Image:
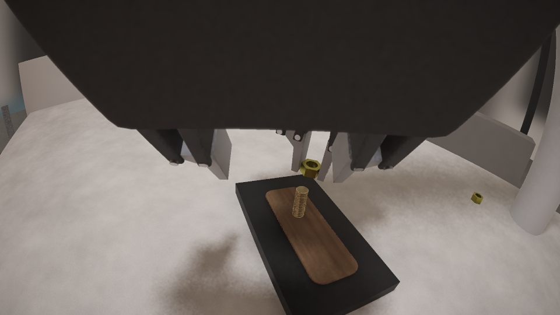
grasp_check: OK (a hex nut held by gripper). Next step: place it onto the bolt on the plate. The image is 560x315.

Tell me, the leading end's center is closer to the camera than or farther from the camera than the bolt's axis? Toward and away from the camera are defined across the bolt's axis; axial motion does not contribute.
farther
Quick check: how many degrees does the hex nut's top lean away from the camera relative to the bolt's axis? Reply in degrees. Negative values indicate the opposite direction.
-2.1
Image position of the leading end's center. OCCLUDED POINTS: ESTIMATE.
(309, 172)
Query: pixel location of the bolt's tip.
(302, 189)
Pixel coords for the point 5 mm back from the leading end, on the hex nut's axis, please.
(311, 167)
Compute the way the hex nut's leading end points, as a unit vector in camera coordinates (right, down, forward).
[-0.15, 0.85, 0.51]
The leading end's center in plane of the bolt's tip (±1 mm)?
yes
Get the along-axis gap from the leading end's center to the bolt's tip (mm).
1 mm
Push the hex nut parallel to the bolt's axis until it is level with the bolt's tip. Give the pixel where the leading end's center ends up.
(309, 173)
